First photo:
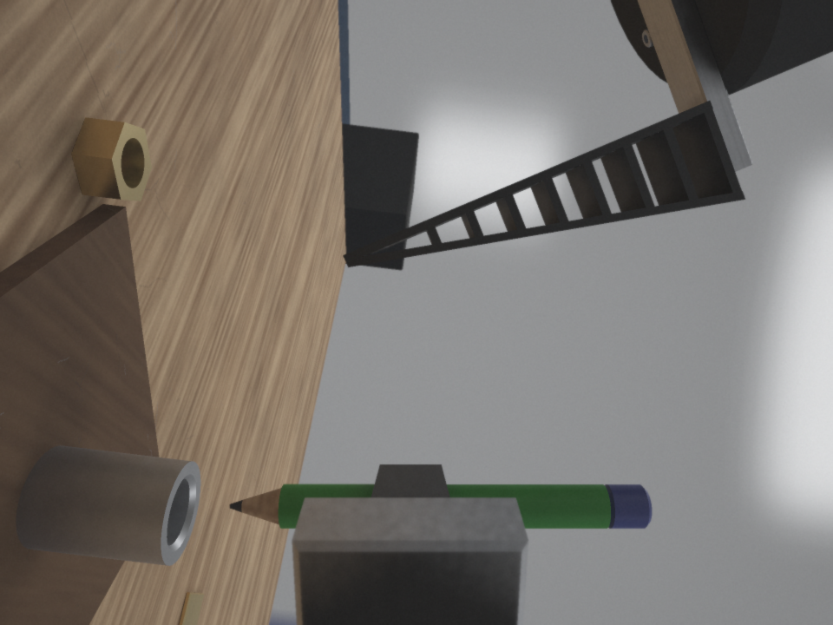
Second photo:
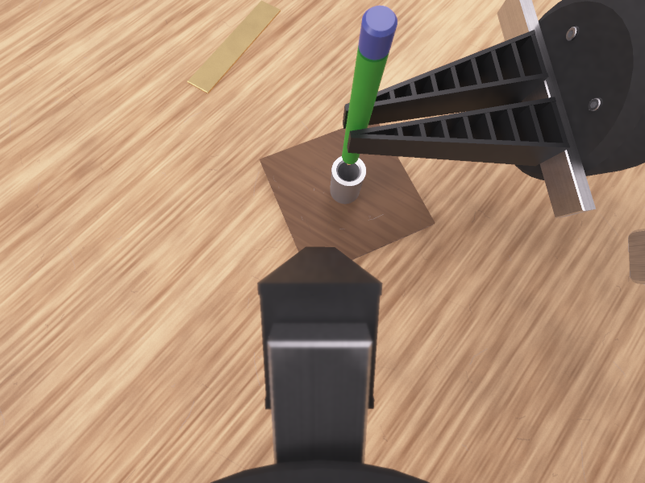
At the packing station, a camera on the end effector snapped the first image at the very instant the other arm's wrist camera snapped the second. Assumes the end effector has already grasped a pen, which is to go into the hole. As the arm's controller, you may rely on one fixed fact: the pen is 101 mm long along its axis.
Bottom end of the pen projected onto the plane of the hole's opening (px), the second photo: [346, 173]
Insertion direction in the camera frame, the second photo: [-0.01, 0.25, 0.97]
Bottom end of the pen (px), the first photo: [229, 506]
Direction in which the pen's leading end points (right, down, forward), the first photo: [-1.00, 0.00, -0.01]
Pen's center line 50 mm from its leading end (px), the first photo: [436, 506]
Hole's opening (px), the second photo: [348, 170]
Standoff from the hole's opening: 10.8 mm
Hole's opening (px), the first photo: [182, 512]
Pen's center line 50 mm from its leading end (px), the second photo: [357, 121]
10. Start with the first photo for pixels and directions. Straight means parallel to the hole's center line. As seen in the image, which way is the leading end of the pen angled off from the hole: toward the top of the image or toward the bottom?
bottom
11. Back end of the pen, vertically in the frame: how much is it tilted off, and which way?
6°, up
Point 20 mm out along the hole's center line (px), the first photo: [265, 522]
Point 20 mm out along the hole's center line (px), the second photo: [352, 154]
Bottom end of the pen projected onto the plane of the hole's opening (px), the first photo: [185, 500]
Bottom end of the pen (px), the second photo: [348, 164]
